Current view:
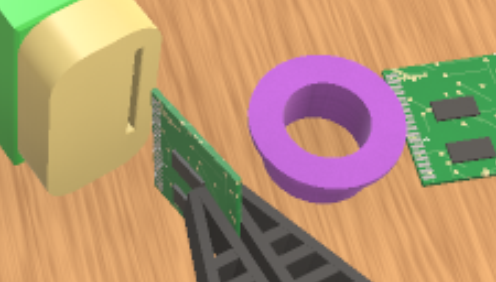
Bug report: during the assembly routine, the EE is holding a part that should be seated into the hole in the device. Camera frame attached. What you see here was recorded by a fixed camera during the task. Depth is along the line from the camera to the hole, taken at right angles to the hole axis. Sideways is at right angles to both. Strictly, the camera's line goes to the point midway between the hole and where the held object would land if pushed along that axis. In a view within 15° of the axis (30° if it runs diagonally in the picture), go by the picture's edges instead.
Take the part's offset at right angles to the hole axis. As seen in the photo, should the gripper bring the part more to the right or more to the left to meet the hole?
It should bring it more to the right.
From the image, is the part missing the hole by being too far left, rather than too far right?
Yes
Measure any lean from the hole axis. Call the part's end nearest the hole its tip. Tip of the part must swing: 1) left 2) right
2
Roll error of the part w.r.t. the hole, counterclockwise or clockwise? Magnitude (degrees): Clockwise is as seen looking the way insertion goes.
0°
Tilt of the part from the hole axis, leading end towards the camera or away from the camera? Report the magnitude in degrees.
9° away
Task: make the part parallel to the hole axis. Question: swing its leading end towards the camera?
yes
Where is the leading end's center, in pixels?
[154, 137]
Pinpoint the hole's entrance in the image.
[135, 92]
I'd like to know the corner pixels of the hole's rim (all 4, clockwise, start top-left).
[136, 51], [143, 47], [134, 129], [127, 133]
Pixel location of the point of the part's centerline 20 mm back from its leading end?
[201, 188]
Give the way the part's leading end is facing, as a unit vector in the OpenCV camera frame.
[-0.54, -0.57, 0.62]
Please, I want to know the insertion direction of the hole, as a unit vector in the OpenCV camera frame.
[-0.54, -0.68, 0.50]
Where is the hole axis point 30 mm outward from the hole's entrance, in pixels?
[202, 176]
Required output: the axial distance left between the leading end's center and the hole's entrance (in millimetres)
13
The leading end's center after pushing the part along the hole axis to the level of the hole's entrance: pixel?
[125, 100]
